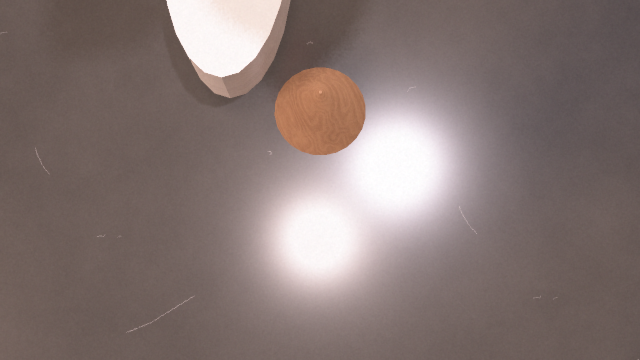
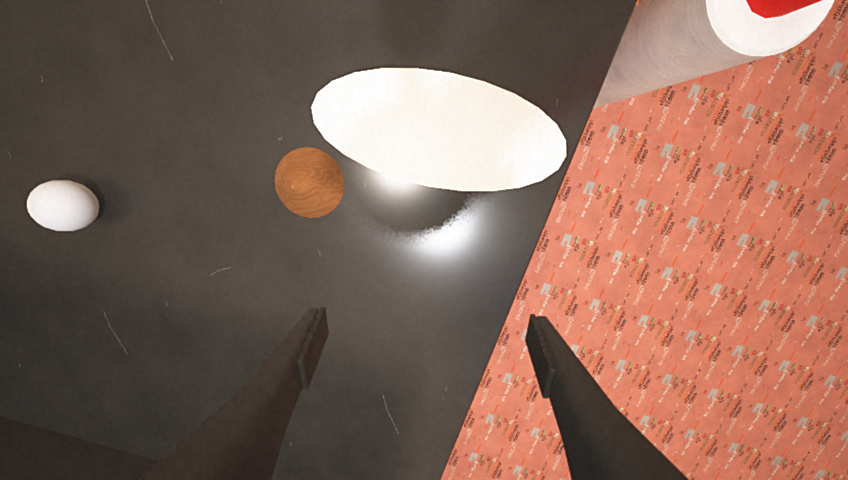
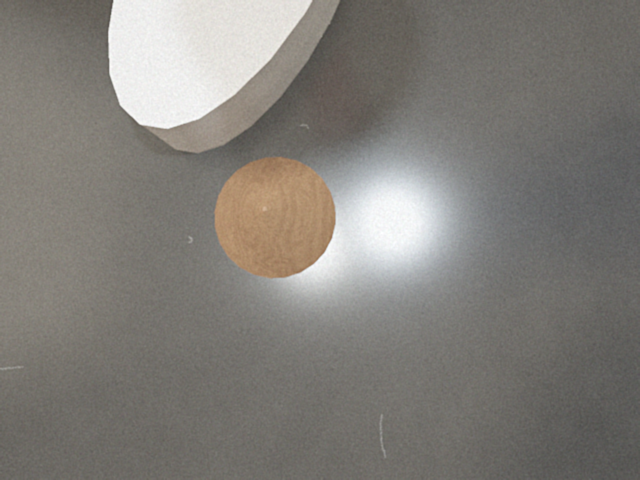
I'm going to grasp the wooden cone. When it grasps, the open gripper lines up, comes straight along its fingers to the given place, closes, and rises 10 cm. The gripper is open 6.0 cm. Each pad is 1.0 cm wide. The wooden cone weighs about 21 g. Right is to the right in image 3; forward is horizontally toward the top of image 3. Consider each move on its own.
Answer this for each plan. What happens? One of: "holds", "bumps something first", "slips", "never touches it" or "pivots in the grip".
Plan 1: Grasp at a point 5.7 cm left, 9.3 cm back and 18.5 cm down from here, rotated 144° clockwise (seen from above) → slips
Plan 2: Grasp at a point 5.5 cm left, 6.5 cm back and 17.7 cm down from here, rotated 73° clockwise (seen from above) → never touches it
